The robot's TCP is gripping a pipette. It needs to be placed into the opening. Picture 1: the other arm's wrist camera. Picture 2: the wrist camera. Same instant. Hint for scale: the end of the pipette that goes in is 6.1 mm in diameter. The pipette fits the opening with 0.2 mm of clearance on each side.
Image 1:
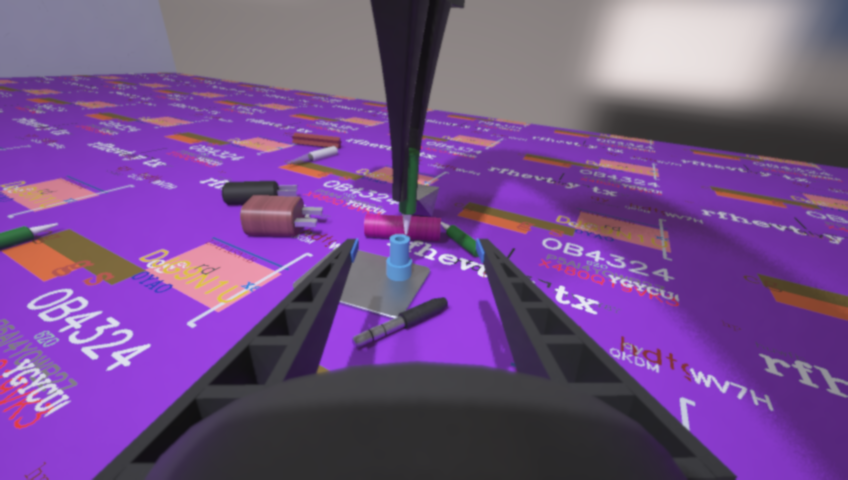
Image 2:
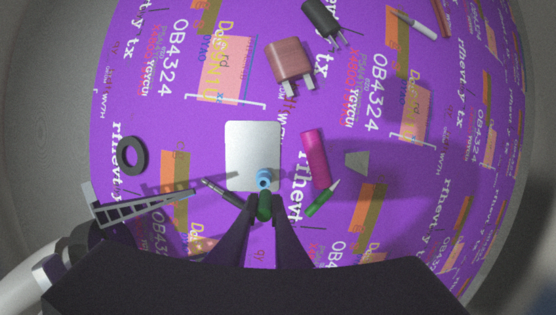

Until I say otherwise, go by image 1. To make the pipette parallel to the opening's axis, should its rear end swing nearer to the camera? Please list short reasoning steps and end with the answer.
If it were straight, the pipette would be seen about 62° from end-on
It's seen about 60° from end-on
Its rear end leans 62 - 60 = 2° nearer to the camera, so its tip points further from the camera
=> No
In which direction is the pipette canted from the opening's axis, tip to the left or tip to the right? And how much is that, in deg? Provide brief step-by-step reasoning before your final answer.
Tip at (406, 233)
50 mm back along its center line: (409, 157)
If it were straight, that would be at (408, 156)
The difference has a component of 1.1 px to the right
At about 1.76 px/mm, that's 1.1 / 1.76 = 0.6 mm
Its rear end leans asin(0.6 / 50) = 1° that way, so its tip points to the left
=> Left, 1°
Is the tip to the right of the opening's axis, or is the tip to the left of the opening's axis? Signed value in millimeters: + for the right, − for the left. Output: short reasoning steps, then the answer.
Tip at (406, 233), opening at (399, 238)
Gap along the axis ≈ 3.0 mm
Pushed straight in, it lands at (405, 238)
Its miss has a component of 6.1 px to the right
Scale that way ≈ 1.56 px/mm
Offset = 6.1 / 1.56 = 3.9 mm
=> +3.9
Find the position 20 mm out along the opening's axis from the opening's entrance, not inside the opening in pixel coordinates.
(400, 210)
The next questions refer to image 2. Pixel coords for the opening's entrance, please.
(263, 183)
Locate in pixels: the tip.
(266, 187)
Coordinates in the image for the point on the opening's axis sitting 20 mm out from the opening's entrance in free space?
(262, 191)
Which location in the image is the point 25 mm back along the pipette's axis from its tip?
(265, 198)
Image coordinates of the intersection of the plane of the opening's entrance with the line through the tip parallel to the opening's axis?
(266, 186)
